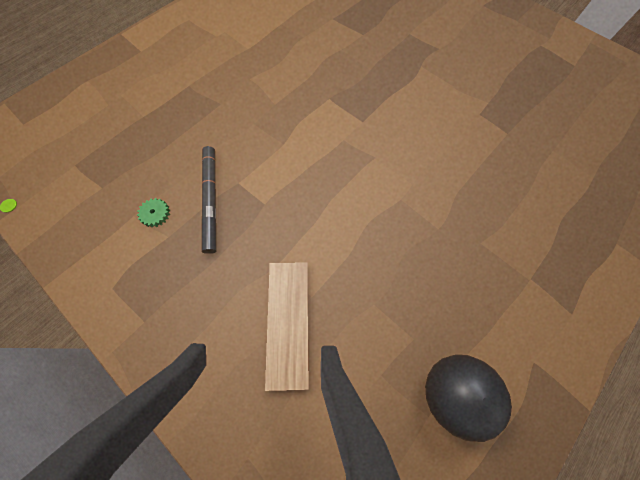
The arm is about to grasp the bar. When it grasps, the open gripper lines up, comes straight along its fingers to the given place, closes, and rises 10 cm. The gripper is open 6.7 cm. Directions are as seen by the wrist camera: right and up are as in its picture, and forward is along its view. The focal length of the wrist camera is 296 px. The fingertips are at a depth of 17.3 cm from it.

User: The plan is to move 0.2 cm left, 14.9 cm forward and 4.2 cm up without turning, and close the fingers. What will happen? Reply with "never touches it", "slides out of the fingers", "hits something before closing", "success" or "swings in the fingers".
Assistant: never touches it

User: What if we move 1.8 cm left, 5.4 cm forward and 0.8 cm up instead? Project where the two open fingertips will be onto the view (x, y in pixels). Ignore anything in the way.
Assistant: [209, 317] and [296, 319]

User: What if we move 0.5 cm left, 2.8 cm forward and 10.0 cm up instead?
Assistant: [215, 192] and [313, 194]

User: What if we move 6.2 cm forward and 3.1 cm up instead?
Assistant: [236, 286] and [320, 287]

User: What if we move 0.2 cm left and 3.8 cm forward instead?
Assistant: [224, 334] and [318, 336]
